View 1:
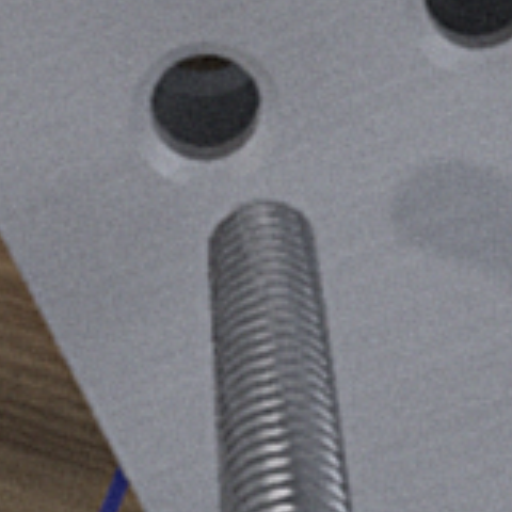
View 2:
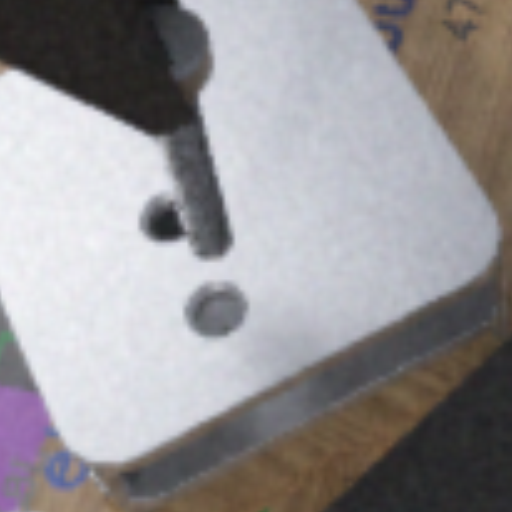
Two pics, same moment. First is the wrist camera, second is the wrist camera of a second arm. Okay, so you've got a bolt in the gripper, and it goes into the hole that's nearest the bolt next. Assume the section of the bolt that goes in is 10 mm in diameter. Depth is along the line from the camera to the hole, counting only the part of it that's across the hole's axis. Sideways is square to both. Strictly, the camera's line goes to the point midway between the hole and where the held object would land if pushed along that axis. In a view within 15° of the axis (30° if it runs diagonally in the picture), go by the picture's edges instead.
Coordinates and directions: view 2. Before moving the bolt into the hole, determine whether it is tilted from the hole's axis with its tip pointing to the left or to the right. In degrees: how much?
3.6° left
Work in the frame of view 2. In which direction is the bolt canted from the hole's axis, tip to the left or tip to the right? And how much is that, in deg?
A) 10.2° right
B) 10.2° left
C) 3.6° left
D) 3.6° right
C
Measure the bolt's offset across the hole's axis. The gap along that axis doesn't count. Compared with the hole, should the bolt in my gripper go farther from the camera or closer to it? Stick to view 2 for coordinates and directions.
It should go closer to the camera.
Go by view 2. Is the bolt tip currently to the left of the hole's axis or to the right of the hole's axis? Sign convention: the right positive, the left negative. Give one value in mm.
5
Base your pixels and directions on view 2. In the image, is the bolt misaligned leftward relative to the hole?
No
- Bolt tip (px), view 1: [261, 244]
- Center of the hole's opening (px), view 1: [205, 116]
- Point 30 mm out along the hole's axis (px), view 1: [208, 258]
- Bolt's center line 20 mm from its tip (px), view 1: [272, 367]
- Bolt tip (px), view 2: [211, 242]
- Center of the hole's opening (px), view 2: [215, 308]
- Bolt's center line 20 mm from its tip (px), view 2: [196, 189]
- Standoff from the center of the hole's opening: 20 mm
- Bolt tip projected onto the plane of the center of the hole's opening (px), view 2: [230, 287]
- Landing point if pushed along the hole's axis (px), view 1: [255, 151]
